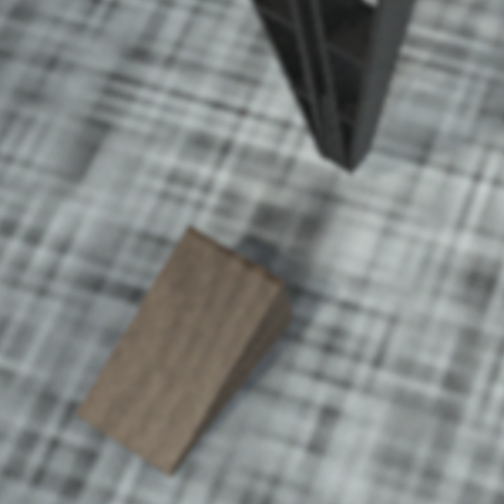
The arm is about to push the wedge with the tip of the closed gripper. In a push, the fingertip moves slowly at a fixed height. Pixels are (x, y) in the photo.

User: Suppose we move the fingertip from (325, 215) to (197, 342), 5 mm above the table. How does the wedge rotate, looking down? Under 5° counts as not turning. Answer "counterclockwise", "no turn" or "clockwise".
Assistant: no turn
